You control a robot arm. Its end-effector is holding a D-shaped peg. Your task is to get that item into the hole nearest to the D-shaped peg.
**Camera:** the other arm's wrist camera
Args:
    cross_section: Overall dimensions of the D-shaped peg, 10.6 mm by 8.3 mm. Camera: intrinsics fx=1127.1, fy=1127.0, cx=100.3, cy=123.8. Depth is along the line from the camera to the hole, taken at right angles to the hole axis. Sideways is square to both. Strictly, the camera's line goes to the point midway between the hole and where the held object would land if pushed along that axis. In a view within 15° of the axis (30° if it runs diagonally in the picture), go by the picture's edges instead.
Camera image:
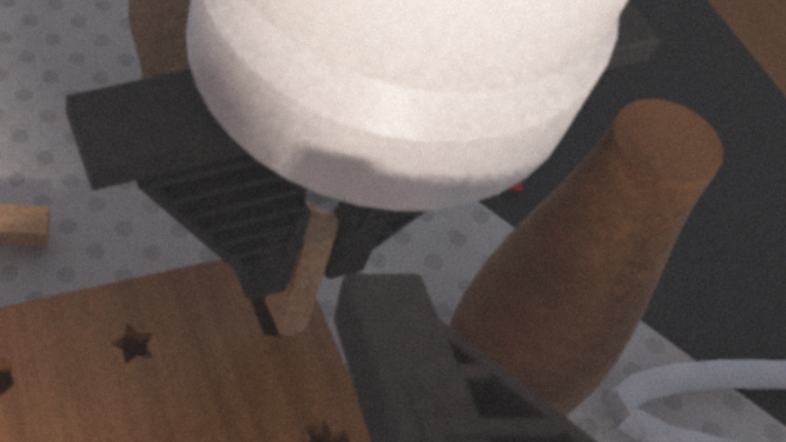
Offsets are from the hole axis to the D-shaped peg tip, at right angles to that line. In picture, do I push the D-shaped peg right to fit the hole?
No
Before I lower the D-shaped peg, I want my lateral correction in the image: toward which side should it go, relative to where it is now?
The left.
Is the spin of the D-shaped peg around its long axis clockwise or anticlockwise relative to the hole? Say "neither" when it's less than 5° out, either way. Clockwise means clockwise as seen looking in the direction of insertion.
neither
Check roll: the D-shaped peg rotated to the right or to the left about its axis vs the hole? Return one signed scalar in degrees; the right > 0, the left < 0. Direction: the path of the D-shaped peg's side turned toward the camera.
2
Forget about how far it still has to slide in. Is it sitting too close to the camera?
Yes
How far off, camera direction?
4.0 mm too close to the camera.
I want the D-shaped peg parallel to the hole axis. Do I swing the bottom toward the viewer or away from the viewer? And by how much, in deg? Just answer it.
Away, 2°
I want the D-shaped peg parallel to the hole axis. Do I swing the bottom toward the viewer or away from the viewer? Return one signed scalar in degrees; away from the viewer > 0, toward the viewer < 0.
2
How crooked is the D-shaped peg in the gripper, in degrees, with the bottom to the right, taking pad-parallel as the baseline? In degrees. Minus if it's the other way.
-1
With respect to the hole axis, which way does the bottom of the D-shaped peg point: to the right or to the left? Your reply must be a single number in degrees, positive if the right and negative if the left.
1
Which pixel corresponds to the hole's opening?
[272, 312]
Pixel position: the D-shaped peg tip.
[285, 313]
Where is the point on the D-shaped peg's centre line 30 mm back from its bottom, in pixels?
[306, 234]
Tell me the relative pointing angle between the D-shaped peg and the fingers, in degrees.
5°
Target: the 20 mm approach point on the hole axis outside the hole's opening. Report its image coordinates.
[285, 266]
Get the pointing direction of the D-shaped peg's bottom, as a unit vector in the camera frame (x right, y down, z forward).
[-0.02, 0.65, 0.76]
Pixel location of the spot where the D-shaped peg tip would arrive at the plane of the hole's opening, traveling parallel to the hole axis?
[279, 331]
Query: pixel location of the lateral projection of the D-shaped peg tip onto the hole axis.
[277, 294]
